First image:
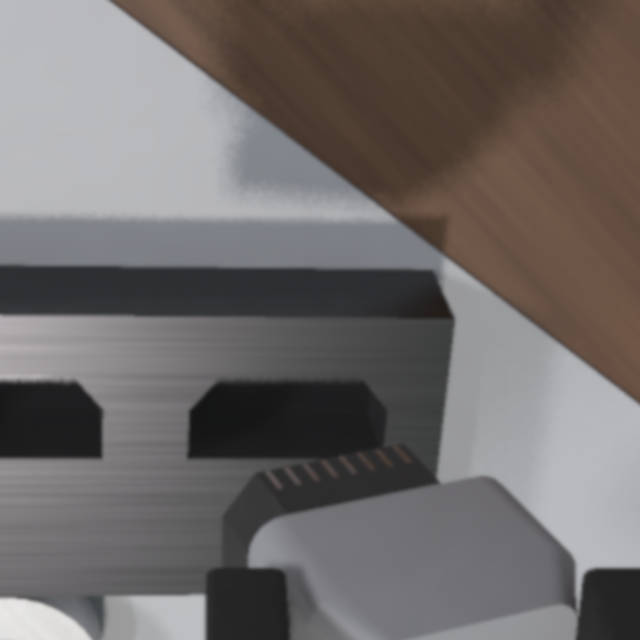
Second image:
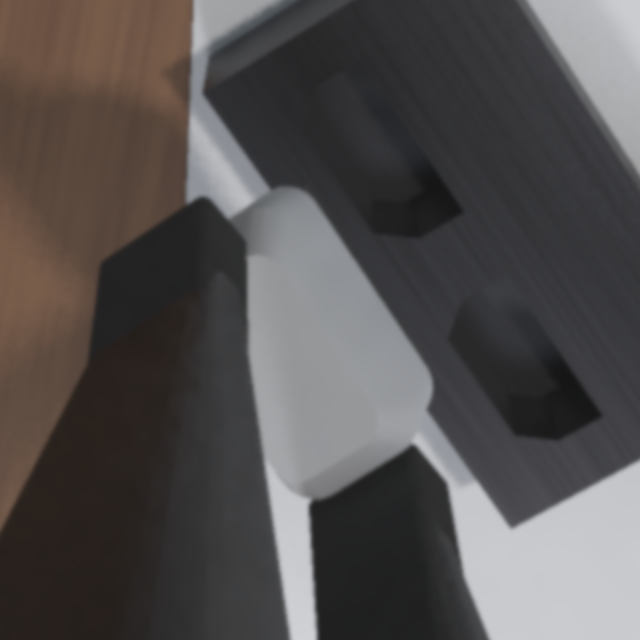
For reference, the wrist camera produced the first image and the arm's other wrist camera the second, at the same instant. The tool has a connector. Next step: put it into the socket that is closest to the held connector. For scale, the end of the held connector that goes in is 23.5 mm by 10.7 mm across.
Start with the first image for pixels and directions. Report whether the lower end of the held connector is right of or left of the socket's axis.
right

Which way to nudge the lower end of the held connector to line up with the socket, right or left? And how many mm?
2.0 mm left

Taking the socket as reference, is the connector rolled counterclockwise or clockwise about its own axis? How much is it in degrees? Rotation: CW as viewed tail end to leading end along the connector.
3 degrees counterclockwise

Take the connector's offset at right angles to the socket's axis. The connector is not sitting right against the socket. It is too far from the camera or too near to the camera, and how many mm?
Too near to the camera, by 6.9 mm.

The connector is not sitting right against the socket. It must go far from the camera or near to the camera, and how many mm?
Far from the camera, by 6.9 mm.

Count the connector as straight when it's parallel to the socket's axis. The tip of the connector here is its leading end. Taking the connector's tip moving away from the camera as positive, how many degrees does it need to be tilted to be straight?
5°

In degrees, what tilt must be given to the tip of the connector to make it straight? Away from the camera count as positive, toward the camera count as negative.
+5°

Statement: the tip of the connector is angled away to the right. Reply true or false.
false

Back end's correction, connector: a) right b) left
b
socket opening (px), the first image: [288, 418]
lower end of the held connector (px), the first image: [327, 501]
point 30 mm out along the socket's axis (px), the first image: [321, 553]
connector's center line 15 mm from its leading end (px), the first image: [391, 578]
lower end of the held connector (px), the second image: [327, 299]
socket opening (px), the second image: [375, 159]
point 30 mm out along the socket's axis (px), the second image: [382, 261]
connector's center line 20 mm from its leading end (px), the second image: [297, 341]
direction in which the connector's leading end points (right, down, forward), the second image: [0.20, -0.09, 0.98]
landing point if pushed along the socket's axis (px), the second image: [327, 189]
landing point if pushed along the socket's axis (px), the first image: [291, 364]

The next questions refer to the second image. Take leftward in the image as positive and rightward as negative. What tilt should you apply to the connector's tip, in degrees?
8°

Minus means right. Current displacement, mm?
6.2 mm

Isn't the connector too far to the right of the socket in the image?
No
